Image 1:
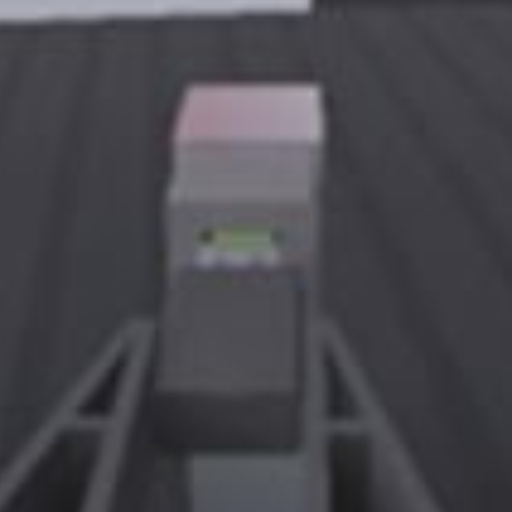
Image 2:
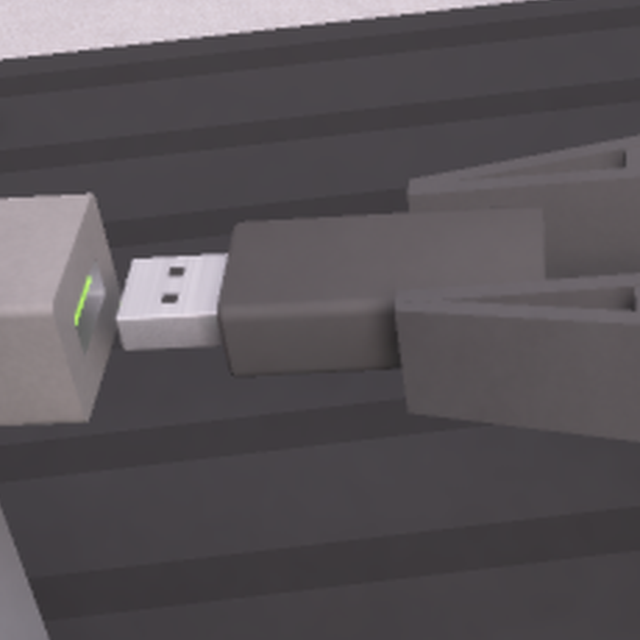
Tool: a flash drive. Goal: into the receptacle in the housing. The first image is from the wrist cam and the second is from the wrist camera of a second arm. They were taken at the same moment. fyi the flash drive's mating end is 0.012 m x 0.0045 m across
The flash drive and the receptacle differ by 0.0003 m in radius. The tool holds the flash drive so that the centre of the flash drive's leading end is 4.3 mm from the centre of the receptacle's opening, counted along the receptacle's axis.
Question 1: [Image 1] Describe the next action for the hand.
It's lined up and straight, so guide it straight in.
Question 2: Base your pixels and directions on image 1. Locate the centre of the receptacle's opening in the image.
[241, 245]
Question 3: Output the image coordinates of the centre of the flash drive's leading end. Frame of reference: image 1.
[240, 257]
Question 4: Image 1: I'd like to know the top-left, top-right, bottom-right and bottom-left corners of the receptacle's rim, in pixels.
[202, 231], [281, 231], [281, 260], [203, 260]
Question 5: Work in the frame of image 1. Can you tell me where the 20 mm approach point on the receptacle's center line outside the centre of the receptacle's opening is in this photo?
[235, 303]
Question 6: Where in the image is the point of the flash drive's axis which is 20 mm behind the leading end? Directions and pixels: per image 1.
[235, 317]
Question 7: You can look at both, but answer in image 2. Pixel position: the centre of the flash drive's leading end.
[127, 304]
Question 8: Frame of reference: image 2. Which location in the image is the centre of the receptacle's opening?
[90, 306]
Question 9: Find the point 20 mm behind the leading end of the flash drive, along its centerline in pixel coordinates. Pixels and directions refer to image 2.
[302, 294]
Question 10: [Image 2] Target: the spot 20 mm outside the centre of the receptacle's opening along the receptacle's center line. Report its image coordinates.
[264, 297]
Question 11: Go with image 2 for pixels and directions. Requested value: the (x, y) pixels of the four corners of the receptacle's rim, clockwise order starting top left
[95, 256], [105, 293], [84, 357], [73, 320]
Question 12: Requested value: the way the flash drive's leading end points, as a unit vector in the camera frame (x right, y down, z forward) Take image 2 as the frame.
[-1.00, 0.04, 0.05]
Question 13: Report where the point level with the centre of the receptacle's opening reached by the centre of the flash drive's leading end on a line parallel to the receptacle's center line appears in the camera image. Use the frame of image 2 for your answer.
[90, 306]
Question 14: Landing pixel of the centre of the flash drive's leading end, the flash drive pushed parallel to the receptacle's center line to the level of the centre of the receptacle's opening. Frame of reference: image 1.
[241, 245]
